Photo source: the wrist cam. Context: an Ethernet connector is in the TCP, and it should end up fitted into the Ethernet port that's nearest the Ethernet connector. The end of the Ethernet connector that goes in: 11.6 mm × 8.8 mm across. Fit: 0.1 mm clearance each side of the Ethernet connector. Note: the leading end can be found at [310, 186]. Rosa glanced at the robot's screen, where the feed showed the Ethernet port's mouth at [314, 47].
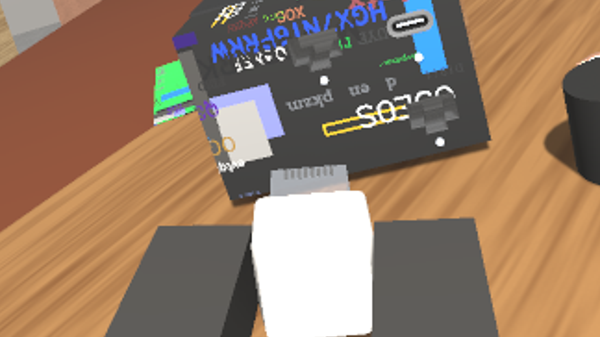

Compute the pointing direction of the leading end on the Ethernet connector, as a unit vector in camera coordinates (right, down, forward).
[-0.15, -0.31, 0.94]

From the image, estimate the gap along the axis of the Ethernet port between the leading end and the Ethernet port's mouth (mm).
66.7 mm

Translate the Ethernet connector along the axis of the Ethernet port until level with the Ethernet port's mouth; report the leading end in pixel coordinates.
[335, 55]

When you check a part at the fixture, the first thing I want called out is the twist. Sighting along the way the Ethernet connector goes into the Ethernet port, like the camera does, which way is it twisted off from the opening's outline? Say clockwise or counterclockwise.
clockwise

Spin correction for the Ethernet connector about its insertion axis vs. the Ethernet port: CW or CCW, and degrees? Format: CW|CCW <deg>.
CCW 12.1

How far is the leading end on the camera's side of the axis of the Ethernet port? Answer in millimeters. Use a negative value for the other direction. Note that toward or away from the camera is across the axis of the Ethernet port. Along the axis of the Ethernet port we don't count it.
-0.8

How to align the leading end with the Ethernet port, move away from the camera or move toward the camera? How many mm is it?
Toward, 0.8 mm

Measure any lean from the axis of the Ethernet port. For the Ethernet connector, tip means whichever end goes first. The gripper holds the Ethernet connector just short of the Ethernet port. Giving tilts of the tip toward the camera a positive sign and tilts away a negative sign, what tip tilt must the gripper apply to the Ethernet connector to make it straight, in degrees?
+3.4°

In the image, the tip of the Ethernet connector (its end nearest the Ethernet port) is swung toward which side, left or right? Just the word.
left

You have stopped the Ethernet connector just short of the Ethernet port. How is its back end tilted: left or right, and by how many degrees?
Right, 5.7°
